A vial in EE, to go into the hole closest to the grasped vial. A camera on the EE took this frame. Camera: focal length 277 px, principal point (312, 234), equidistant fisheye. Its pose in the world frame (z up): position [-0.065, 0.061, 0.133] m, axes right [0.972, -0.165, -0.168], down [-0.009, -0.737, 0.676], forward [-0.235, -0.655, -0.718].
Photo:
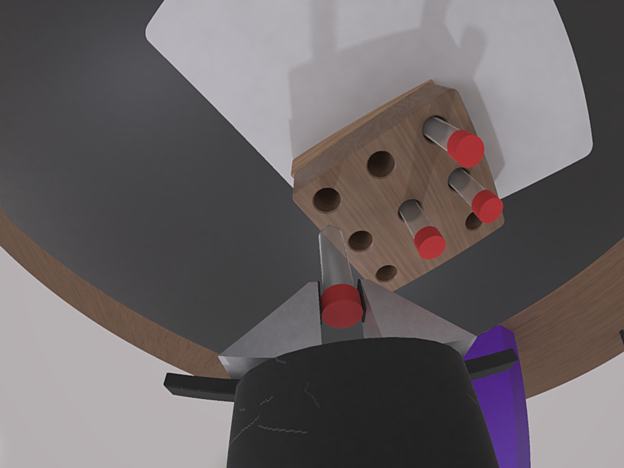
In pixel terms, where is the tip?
(329, 226)
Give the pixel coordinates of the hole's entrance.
(327, 200)
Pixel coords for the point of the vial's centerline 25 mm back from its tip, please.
(332, 248)
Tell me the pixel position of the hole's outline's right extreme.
(340, 198)
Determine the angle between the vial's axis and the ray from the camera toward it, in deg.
29
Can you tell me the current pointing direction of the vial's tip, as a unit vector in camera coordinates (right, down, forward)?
[-0.02, -0.51, 0.86]
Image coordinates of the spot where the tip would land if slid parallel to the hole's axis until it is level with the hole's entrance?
(327, 216)
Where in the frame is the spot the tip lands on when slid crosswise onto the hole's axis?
(328, 209)
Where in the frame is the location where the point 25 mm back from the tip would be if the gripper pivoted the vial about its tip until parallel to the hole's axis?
(332, 251)
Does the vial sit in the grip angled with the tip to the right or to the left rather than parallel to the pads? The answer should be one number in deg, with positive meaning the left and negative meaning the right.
0
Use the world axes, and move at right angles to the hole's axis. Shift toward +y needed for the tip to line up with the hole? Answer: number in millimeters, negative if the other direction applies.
12.0
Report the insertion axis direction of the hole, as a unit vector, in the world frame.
[-0.21, -0.11, -0.97]
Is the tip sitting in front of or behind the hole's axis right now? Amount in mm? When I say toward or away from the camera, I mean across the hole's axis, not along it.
12.1 mm behind
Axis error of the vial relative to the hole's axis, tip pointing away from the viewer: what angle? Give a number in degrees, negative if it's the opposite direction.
4
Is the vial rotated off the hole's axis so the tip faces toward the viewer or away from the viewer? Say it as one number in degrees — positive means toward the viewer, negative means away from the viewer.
-4
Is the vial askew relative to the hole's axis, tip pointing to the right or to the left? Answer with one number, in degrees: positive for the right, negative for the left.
-1
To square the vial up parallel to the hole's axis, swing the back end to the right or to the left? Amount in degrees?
1° left
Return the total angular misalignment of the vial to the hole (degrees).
4
